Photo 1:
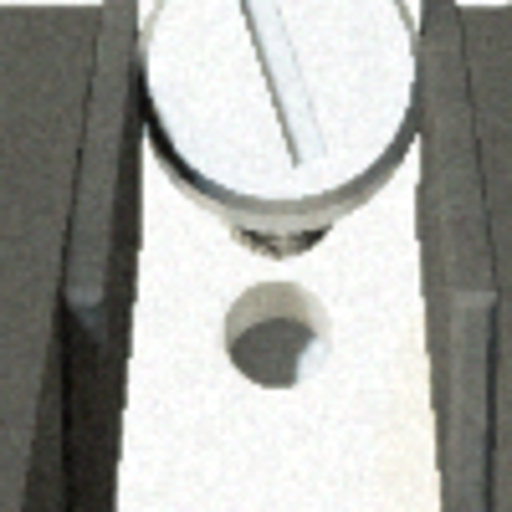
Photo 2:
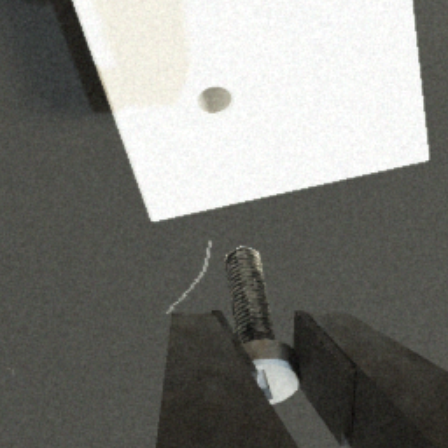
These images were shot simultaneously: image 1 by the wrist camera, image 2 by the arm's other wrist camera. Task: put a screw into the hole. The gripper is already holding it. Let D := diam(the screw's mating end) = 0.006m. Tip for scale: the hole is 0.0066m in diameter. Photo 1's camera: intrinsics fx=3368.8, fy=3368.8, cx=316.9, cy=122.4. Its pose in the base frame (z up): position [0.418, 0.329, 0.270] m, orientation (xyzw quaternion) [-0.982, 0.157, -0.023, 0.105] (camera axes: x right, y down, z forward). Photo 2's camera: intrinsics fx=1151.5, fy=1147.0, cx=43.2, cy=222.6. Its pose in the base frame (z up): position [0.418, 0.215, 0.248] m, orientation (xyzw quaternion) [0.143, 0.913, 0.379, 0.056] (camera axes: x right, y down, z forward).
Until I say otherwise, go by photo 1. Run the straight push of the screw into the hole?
Yes. It's lined up and straight, so push it straight in.
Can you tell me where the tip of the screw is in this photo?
(278, 200)
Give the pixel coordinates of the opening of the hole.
(278, 332)
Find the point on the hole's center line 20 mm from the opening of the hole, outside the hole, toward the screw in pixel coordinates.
(278, 274)
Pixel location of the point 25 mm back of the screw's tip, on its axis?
(280, 75)
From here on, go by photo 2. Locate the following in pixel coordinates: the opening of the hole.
(214, 101)
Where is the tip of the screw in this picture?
(242, 257)
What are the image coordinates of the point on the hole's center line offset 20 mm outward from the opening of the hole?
(226, 172)
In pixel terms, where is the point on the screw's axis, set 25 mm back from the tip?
(262, 379)
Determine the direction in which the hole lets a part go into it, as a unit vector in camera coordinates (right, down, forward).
[-0.01, -0.71, 0.71]
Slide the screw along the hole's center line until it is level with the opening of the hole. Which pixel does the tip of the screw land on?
(214, 100)
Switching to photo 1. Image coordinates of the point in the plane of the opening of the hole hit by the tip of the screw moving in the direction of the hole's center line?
(278, 335)
